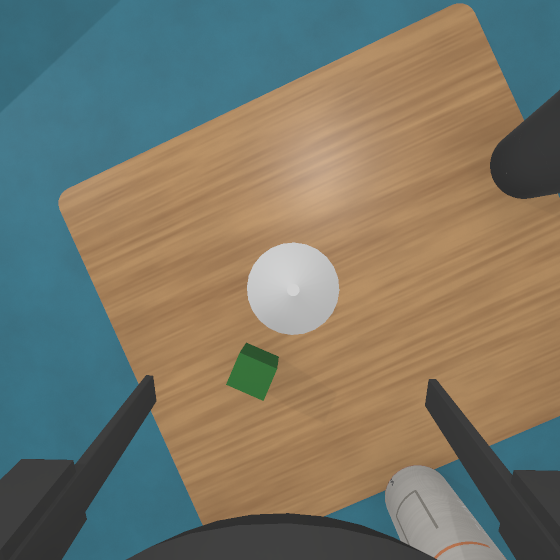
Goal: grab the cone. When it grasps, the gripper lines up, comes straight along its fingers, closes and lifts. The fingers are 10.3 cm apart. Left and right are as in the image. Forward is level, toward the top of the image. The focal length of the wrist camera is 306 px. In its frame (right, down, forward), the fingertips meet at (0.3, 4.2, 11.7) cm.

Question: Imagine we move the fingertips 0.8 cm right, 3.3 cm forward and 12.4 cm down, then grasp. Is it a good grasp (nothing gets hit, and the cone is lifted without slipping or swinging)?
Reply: No.

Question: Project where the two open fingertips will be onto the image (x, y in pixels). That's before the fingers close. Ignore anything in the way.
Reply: (233, 289) and (365, 290)

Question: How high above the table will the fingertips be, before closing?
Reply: 1.5 cm

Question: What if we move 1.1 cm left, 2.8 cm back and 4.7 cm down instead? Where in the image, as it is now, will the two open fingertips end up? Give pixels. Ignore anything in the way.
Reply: (174, 406) and (365, 410)

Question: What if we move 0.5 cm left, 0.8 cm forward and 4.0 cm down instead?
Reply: (180, 343) and (381, 345)

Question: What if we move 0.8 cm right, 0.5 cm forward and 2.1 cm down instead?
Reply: (193, 359) and (423, 362)

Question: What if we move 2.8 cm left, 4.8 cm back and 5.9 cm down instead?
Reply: (152, 432) and (329, 436)

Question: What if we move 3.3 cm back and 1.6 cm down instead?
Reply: (171, 449) and (409, 454)

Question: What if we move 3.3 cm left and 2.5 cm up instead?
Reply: (12, 416) and (349, 422)

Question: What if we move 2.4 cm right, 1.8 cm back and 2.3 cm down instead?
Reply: (228, 407) and (455, 411)

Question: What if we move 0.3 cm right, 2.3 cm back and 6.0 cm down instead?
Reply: (205, 389) and (384, 392)
